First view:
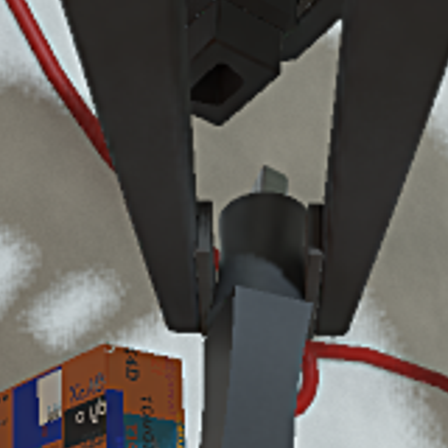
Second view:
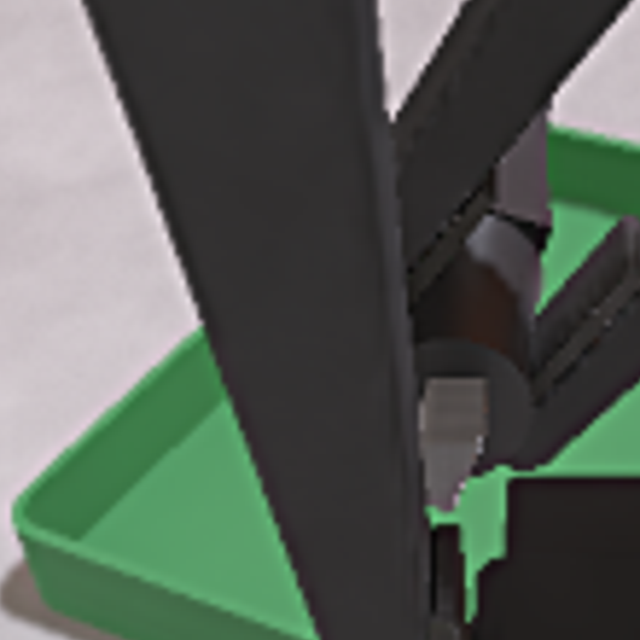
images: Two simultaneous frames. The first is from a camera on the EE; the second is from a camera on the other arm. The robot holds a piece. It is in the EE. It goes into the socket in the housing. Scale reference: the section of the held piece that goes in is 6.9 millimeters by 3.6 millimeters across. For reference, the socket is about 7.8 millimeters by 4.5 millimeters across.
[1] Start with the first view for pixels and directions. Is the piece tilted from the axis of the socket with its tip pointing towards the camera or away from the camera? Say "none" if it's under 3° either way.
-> none
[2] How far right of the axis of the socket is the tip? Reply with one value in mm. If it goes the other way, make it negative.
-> 6.7
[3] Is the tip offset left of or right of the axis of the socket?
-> Right
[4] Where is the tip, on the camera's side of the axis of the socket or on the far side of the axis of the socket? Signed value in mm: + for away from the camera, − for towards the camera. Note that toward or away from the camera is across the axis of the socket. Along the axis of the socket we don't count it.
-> 6.4
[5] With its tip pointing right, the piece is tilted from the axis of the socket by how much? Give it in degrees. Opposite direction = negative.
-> 2
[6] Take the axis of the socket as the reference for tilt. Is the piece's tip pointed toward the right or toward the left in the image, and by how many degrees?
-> Toward the right, 2°
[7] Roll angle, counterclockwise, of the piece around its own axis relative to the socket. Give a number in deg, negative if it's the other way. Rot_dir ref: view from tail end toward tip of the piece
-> 19
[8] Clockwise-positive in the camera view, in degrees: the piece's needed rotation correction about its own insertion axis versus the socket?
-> 19°
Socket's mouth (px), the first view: (216, 86)
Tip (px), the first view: (268, 183)
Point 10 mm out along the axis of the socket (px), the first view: (210, 155)
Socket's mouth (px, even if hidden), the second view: (591, 551)
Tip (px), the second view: (440, 475)
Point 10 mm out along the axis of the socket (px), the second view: (591, 435)
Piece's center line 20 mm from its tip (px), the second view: (466, 271)
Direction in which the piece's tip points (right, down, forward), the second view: [-0.04, 0.78, -0.63]
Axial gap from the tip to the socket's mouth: 8.4 mm
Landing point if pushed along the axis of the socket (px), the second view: (433, 574)
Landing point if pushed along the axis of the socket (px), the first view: (271, 126)
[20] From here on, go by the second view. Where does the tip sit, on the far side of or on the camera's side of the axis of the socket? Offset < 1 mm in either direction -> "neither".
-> Far side
